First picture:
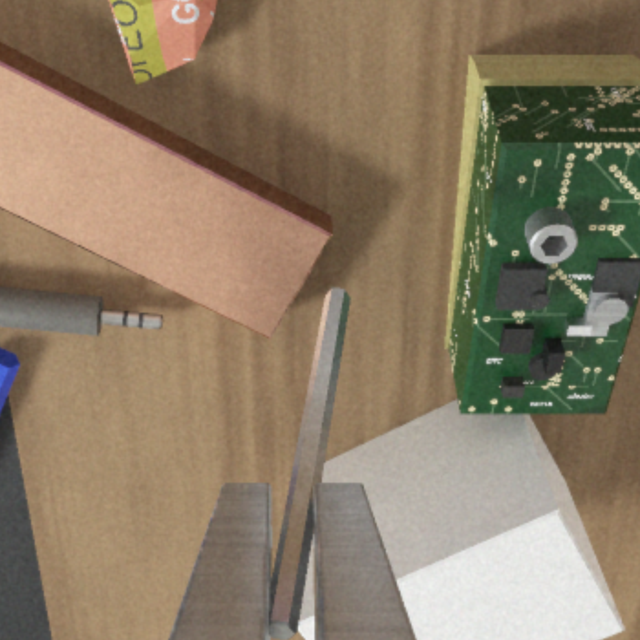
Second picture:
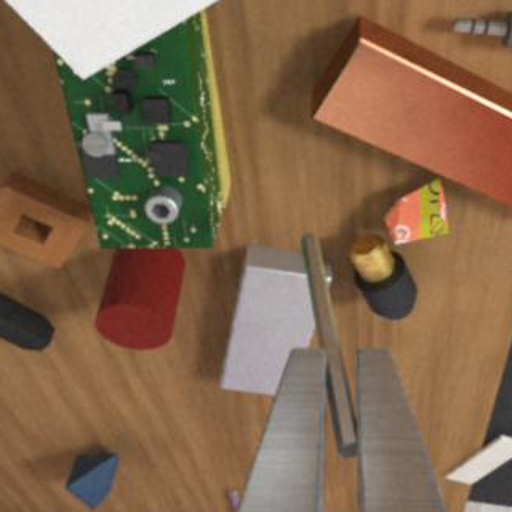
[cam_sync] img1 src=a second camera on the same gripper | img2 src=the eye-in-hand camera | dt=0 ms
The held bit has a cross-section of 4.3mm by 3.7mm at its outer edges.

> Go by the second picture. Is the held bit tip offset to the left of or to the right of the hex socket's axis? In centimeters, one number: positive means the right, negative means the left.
+3.72
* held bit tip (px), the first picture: (338, 296)
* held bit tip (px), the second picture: (309, 238)

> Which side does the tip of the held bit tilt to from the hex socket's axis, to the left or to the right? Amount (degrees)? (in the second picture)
left, 8°
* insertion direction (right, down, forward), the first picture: [0.00, -0.67, 0.74]

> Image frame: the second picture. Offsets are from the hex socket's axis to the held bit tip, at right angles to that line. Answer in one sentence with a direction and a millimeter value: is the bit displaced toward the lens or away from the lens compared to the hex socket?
It is displaced 11.1 mm toward the lens.
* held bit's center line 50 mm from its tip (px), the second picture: (336, 382)
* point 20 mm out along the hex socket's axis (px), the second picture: (144, 255)
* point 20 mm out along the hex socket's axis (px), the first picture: (577, 315)
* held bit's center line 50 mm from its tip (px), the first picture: (298, 526)
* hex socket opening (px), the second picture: (161, 211)
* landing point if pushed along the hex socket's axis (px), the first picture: (335, 249)
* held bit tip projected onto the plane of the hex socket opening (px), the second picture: (311, 208)
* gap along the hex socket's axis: 1.39 cm
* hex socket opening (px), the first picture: (554, 245)

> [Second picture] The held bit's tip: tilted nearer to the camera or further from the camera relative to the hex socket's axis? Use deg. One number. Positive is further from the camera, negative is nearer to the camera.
+3

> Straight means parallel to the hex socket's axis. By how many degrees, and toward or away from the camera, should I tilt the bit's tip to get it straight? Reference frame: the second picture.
3 degrees, toward the camera.

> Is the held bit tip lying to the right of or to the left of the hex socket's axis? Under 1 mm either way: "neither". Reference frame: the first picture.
left

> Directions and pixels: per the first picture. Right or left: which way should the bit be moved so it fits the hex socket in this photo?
right
